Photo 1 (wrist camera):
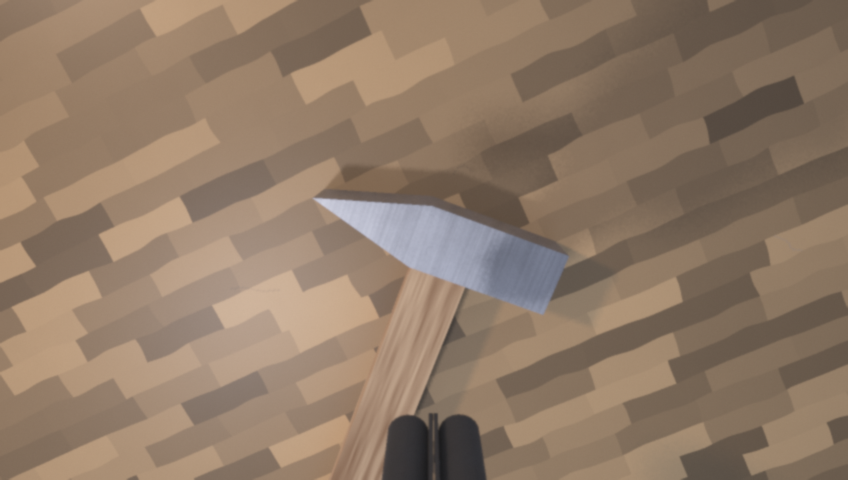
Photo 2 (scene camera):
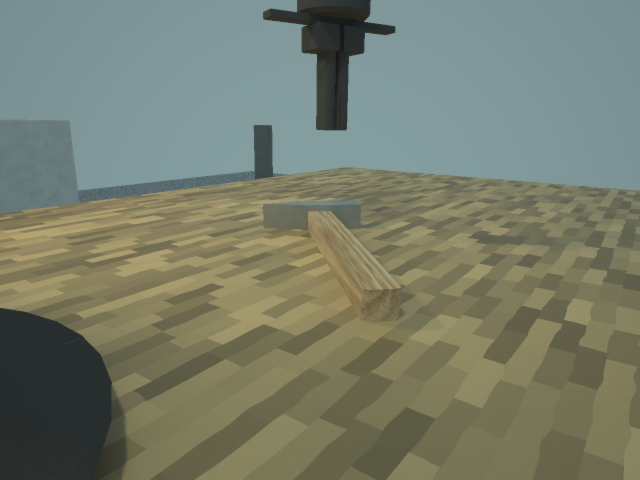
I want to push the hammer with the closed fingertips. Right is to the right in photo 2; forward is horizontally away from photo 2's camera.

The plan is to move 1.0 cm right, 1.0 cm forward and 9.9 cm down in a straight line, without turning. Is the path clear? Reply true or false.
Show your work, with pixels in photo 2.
Path of the gripper's tip: (331, 130) to (339, 233)
Height above the table: 9.9 cm to 0.0 cm
After 8.2 cm, a finger hits the hammer at (335, 217).
Answer: false
